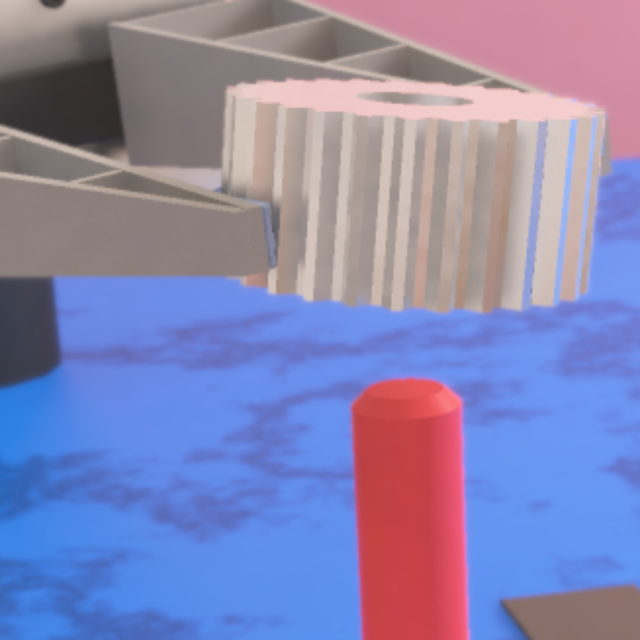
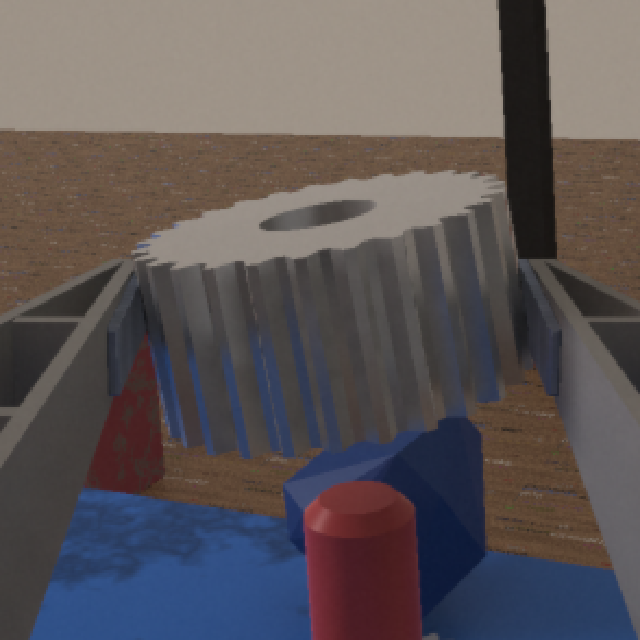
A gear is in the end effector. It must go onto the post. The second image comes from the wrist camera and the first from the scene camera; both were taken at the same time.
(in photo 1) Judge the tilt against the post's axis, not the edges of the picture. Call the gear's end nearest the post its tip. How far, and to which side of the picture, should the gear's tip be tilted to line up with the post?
6° to the right
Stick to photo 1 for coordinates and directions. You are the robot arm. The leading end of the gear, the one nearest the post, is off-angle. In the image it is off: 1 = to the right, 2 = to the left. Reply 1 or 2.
2
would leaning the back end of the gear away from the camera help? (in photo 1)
no
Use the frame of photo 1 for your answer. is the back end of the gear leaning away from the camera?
yes
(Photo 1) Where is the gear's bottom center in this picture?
(401, 275)
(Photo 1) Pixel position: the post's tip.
(405, 388)
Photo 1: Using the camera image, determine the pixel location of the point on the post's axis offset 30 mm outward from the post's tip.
(395, 144)
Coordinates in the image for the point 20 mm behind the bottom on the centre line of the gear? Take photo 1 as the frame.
(413, 107)
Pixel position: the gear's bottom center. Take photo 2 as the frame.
(349, 385)
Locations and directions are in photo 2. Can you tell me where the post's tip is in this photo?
(357, 497)
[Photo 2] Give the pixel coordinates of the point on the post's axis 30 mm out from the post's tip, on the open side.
(340, 256)
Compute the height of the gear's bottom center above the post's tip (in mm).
14.2 mm
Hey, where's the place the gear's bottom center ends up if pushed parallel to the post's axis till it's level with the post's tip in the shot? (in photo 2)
(357, 496)
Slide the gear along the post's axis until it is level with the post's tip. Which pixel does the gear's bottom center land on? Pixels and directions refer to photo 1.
(405, 388)
